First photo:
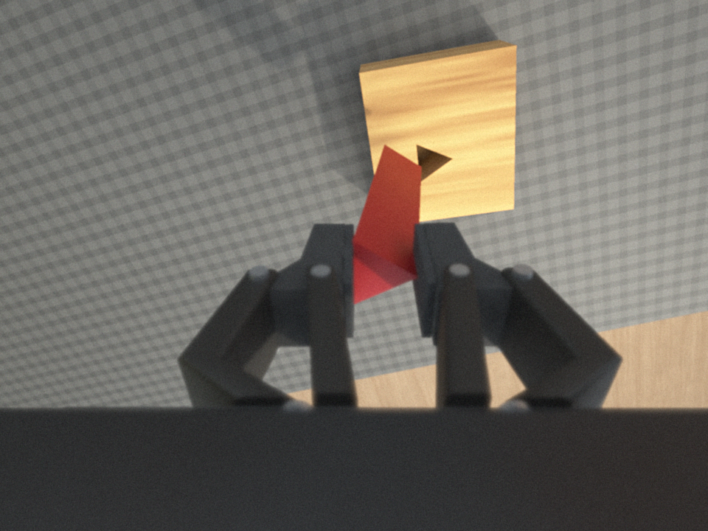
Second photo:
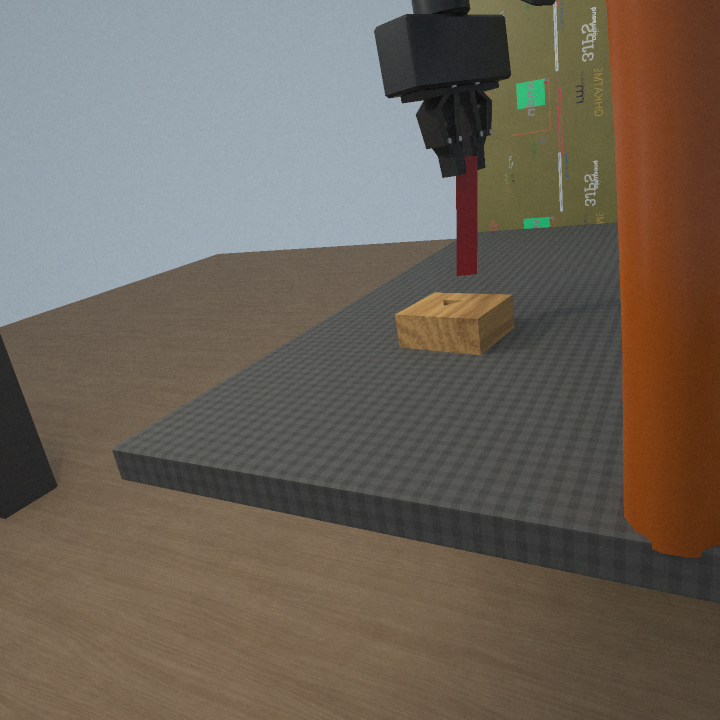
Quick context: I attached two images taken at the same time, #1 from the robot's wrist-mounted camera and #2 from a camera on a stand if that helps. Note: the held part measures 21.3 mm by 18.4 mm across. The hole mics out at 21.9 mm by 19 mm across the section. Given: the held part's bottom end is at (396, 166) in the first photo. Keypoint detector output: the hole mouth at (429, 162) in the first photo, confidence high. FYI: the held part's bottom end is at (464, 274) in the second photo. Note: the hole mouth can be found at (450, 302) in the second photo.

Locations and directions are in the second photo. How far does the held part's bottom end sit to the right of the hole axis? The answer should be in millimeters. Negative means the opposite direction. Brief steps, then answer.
Tip at (464, 274), hole at (450, 302)
Gap along the axis ≈ 22.8 mm
Pushed straight in, it lands at (466, 297)
Its miss has a component of 16.6 px to the right
Scale that way ≈ 1.04 px/mm
Offset = 16.6 / 1.04 = 16.0 mm
Final answer: 16.0
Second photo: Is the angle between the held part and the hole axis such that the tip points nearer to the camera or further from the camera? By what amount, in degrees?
nearer, 4 deg
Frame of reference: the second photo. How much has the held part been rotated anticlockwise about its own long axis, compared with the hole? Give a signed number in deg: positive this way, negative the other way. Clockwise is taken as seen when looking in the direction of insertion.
-9
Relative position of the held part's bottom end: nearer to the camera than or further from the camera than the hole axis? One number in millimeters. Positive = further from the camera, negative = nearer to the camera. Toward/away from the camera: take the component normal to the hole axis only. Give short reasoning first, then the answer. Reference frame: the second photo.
The second photo: tip at (464, 274), hole at (450, 302)
The first photo: tip at (396, 166), hole at (429, 162)
Let g be the gap along the axis, d the offset away from the second photo's camera, and s the offset to the right in the second photo
s ≈ 15.9 mm
In the second photo it looks 25.1 mm out along the axis: 0.96 g + 0.27 d = 25.1
In the first photo it looks -15.7 mm across the axis (right is positive): -0.96 d - 0.26 s = -15.7
Solving: g = 22.8 mm, d = 12.0 mm
Final answer: 12.0
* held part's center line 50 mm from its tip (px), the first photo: (389, 202)
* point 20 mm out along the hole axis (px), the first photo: (433, 174)
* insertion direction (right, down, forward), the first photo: [0.04, -0.51, 0.86]
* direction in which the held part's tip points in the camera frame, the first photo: [0.15, -0.48, 0.86]
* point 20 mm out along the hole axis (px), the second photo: (448, 281)
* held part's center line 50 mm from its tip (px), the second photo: (464, 221)
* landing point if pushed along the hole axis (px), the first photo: (394, 152)
